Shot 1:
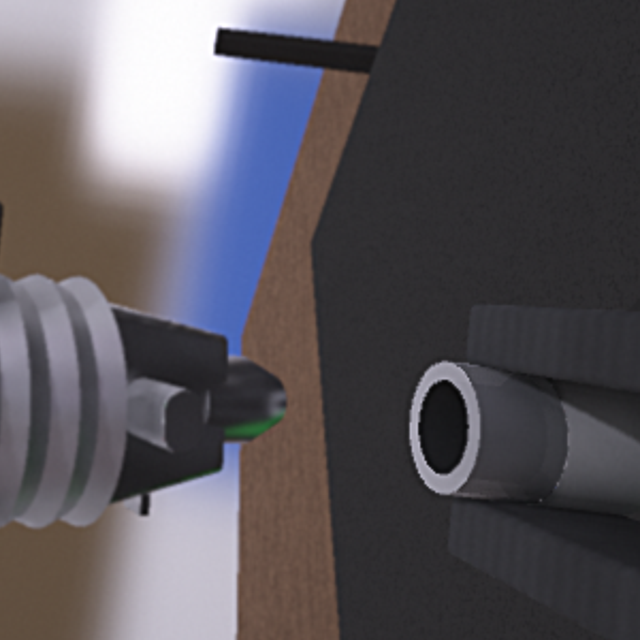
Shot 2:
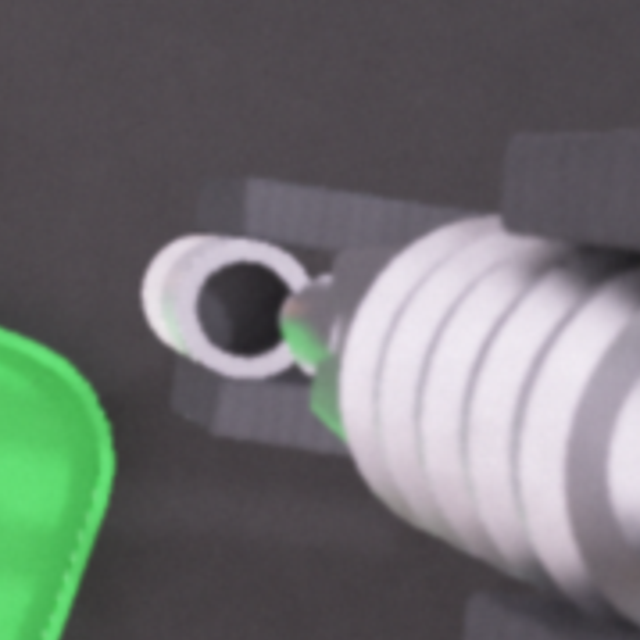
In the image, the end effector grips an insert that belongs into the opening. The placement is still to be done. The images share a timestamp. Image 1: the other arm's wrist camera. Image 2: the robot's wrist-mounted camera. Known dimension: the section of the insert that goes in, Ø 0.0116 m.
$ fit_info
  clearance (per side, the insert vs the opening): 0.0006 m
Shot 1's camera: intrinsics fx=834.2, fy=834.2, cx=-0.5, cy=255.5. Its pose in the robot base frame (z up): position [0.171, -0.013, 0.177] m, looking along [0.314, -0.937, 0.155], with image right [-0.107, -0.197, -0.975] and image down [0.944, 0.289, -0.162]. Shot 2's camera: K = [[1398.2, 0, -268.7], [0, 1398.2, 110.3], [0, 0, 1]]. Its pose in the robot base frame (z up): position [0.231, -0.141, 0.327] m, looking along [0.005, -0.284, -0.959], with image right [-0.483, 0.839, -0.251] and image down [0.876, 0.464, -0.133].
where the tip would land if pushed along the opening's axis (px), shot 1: (446, 419)

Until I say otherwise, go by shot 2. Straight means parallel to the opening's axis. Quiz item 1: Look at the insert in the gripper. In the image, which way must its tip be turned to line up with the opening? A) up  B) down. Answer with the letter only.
B

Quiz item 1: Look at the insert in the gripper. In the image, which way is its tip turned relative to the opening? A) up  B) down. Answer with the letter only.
A

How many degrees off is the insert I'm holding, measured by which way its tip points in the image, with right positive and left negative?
-16.9°

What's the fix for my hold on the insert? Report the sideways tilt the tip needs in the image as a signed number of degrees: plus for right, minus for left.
16.9°
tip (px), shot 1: (271, 399)
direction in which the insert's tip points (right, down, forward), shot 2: [-0.18, -0.05, 0.98]

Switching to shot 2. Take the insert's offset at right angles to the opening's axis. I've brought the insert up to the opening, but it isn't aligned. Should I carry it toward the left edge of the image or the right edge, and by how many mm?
The left edge, 1.1 mm

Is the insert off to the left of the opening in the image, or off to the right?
It's off to the right.
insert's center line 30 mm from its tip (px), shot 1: (65, 398)
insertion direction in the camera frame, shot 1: [0.99, 0.11, -0.01]

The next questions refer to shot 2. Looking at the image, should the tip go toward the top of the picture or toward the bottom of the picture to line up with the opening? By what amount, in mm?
down, 1.0 mm

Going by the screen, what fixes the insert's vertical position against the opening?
Bring it lower
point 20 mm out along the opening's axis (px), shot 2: (288, 323)
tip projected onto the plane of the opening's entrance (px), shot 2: (254, 301)
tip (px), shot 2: (307, 317)
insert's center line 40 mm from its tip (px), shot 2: (580, 410)
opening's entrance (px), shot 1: (442, 426)
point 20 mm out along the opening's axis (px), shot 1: (296, 409)
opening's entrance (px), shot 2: (245, 309)
